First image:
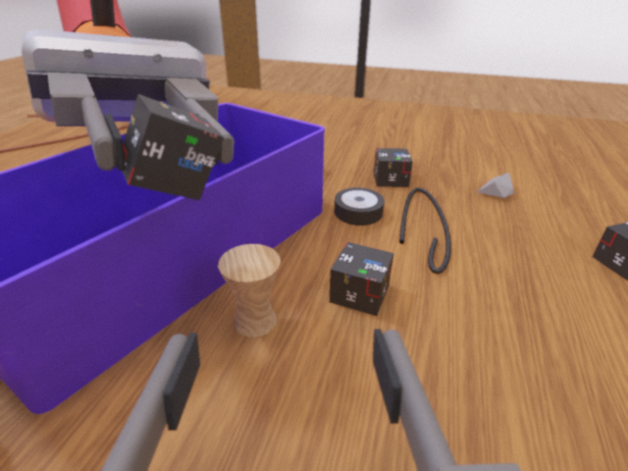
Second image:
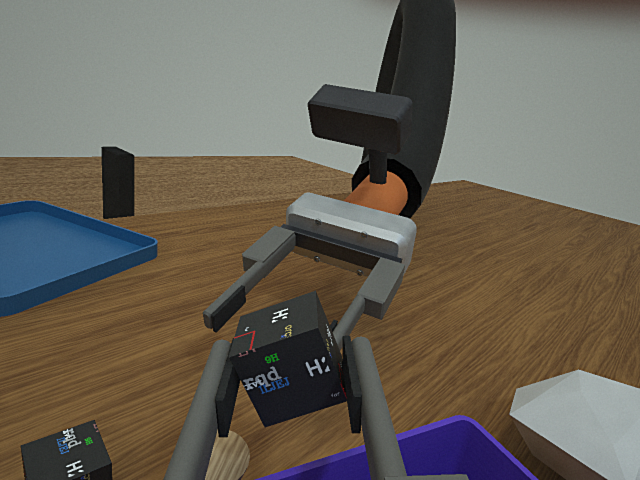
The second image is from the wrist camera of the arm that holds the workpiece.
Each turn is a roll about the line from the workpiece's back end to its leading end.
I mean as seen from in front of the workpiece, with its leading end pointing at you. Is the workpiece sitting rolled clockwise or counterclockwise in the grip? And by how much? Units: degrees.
20° clockwise
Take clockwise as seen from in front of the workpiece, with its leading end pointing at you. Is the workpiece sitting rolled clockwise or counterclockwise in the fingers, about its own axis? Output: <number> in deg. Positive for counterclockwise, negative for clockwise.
-20
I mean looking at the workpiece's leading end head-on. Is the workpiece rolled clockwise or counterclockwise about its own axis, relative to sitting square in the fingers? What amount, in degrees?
20° clockwise
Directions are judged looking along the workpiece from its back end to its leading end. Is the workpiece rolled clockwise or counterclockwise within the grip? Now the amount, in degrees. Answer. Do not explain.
20° counterclockwise
